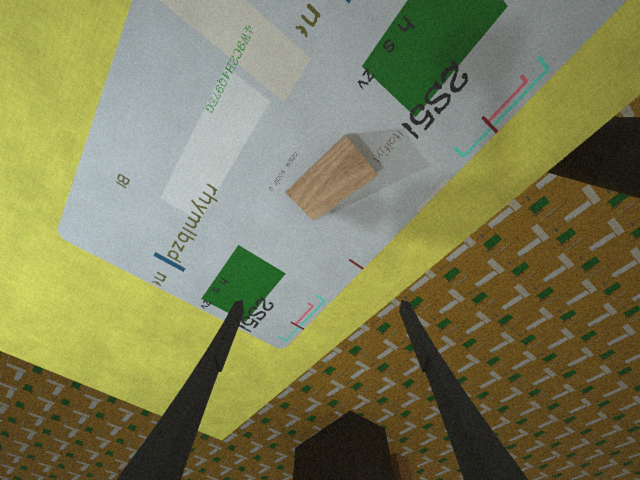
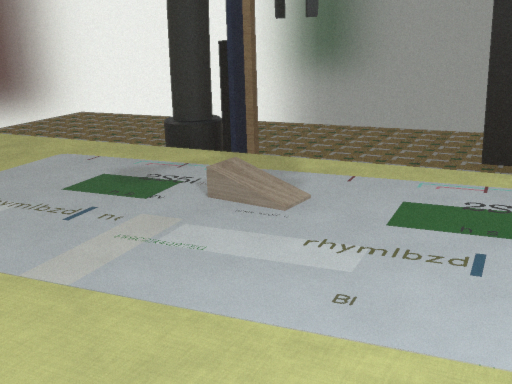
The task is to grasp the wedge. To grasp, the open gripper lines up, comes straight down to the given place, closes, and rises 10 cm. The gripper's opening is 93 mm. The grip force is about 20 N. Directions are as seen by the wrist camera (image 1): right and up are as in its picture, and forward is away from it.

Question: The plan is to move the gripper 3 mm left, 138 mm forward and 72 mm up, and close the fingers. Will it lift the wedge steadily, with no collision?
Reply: No.

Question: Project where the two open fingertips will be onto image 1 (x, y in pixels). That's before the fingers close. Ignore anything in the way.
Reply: [276, 210] and [359, 210]
